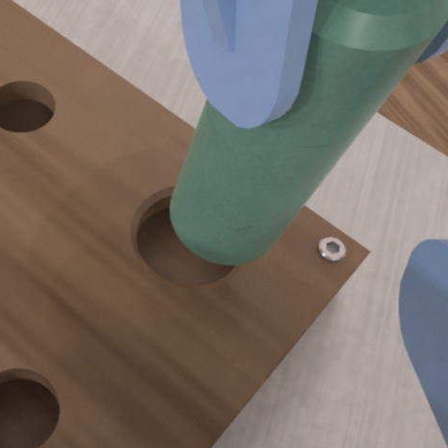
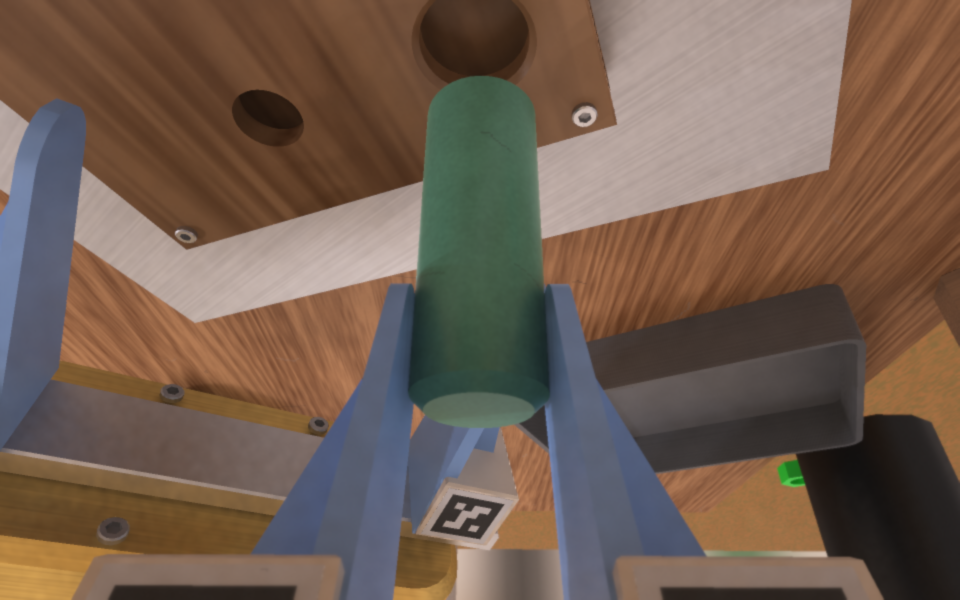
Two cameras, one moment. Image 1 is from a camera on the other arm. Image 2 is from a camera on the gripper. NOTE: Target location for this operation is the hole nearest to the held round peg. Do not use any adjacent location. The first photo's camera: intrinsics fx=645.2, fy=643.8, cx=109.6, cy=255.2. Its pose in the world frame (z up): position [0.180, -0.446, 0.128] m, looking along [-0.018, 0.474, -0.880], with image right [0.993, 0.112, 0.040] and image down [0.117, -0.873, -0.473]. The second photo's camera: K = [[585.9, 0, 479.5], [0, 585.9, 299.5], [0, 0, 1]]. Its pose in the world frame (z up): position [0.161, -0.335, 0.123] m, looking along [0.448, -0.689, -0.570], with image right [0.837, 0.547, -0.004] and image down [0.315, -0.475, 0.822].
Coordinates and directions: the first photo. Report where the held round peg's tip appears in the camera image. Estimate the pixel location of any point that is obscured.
(222, 218)
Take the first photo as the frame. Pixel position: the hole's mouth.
(190, 234)
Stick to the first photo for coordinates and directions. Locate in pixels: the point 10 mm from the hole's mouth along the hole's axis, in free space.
(199, 205)
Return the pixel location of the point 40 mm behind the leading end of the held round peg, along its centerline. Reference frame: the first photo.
(313, 53)
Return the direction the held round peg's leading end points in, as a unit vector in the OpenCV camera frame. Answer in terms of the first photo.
[-0.08, 0.39, 0.92]
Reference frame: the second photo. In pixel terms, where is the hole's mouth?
(474, 46)
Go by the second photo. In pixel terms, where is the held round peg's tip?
(481, 111)
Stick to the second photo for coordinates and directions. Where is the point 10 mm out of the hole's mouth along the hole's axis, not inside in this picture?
(473, 80)
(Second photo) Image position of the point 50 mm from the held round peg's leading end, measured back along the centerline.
(479, 389)
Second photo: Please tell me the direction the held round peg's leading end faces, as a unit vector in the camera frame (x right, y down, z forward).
[0.01, -0.87, 0.49]
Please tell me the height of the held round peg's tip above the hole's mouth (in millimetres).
11.7 mm
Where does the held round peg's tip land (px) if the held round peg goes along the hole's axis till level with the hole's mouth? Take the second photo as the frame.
(481, 70)
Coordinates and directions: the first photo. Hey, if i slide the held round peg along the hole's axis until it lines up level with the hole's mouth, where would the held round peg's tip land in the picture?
(209, 252)
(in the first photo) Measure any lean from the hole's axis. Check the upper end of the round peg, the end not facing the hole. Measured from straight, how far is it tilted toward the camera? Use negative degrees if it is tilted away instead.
4°
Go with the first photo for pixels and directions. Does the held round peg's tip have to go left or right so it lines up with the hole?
Left
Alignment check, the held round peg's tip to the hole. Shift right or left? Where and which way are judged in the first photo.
Left
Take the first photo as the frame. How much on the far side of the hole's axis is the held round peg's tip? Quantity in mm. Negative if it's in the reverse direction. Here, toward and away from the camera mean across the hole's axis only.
-2.3
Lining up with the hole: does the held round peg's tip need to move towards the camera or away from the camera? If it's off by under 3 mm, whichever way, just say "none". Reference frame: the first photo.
none
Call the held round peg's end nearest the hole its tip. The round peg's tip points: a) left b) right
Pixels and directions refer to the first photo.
a
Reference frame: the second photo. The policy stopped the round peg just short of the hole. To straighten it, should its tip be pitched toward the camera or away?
Its tip should be pitched away from the camera.
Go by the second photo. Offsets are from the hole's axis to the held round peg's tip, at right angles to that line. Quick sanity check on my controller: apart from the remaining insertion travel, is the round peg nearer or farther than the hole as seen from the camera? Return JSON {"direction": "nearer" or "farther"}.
{"direction": "farther"}
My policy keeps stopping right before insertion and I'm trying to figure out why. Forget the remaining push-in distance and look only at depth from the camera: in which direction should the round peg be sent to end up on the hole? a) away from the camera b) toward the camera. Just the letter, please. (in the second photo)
b
